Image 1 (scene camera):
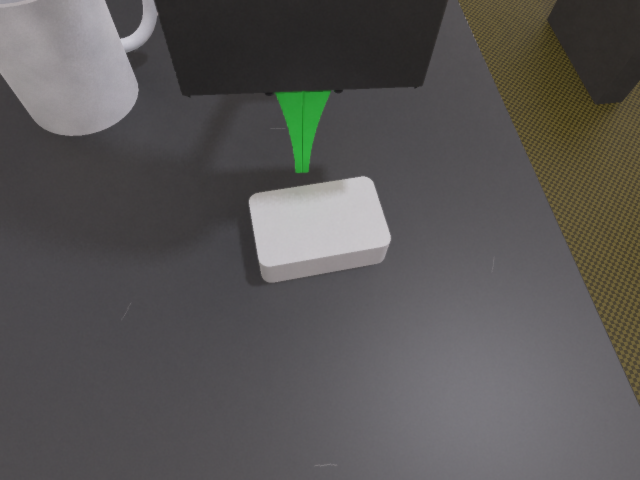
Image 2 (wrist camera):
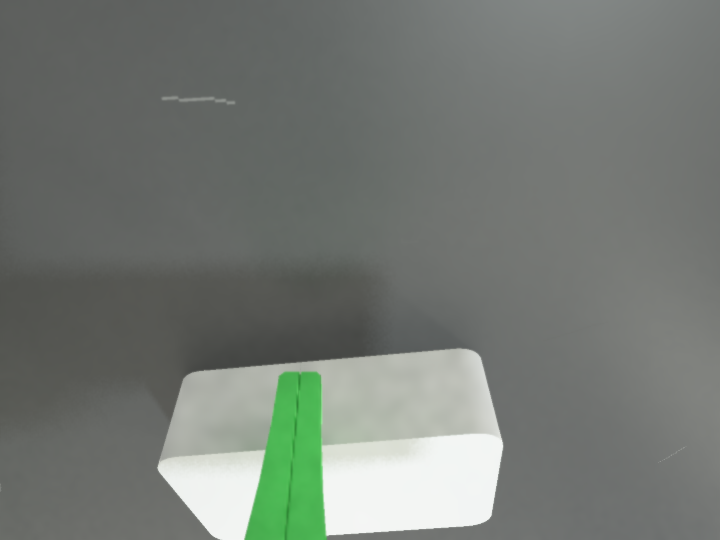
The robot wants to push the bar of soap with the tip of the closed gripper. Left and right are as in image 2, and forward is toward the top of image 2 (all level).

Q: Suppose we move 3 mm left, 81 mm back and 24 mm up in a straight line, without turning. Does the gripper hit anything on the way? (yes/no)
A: yes
